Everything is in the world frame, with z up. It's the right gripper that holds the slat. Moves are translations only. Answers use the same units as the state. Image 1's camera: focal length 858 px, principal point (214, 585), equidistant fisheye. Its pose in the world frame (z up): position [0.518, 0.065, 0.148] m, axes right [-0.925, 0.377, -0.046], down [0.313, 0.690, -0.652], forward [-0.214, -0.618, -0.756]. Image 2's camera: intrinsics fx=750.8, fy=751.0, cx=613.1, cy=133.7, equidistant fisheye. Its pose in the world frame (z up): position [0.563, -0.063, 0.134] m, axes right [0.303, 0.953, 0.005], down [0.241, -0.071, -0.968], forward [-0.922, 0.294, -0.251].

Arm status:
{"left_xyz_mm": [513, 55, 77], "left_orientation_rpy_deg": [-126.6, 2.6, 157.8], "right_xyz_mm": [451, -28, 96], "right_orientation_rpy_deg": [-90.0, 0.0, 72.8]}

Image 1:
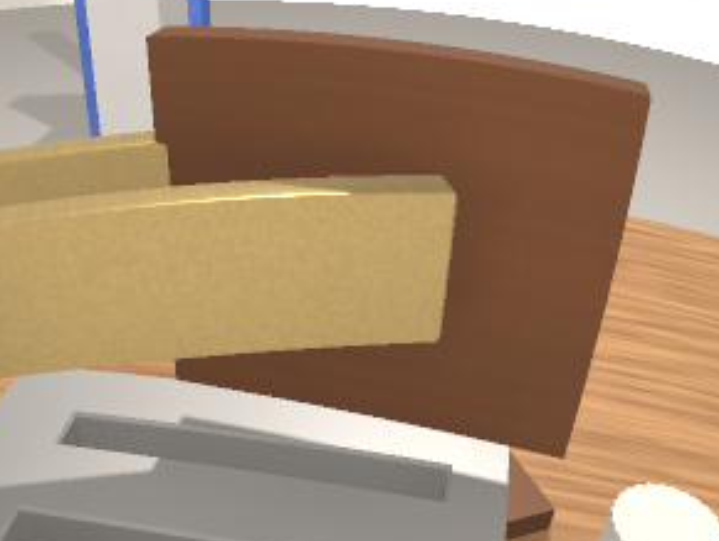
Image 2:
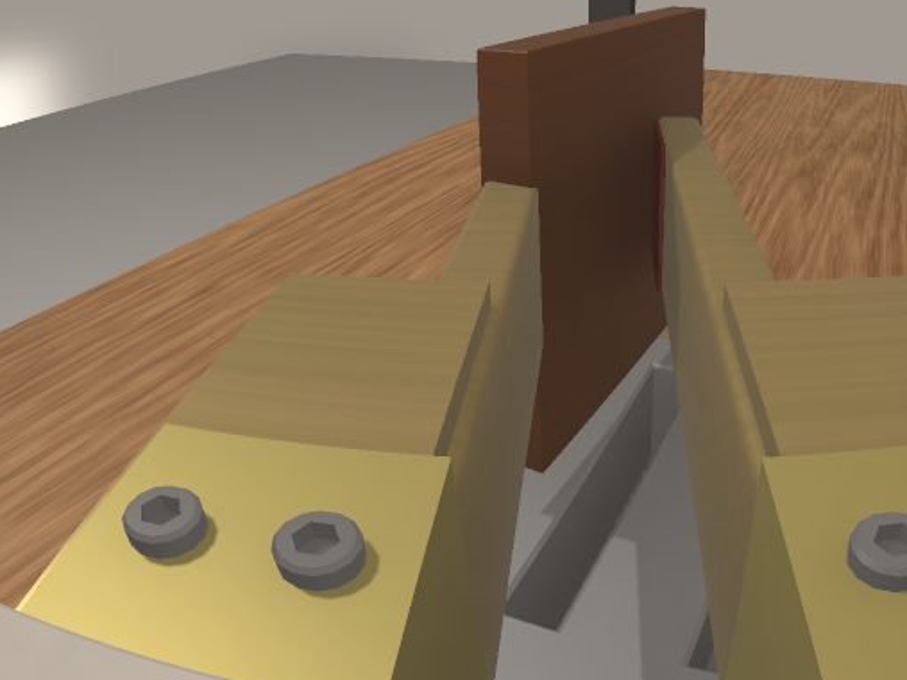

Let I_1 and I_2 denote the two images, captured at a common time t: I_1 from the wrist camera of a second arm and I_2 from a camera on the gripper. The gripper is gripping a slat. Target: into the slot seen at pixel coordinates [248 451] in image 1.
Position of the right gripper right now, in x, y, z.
[451, -28, 96]
